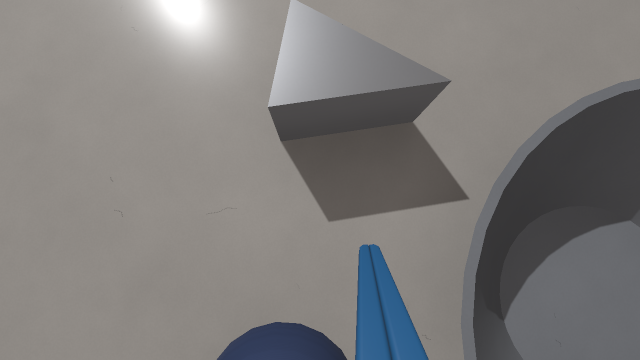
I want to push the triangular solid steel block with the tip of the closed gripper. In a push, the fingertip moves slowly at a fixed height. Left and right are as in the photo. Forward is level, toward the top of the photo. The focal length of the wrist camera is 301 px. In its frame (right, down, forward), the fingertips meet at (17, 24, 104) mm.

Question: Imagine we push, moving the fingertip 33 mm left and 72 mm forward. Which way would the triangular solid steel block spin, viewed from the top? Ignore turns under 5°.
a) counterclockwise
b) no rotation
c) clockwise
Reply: c

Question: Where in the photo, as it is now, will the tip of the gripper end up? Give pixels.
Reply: (278, 56)

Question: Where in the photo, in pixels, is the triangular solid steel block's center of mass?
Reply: (333, 87)
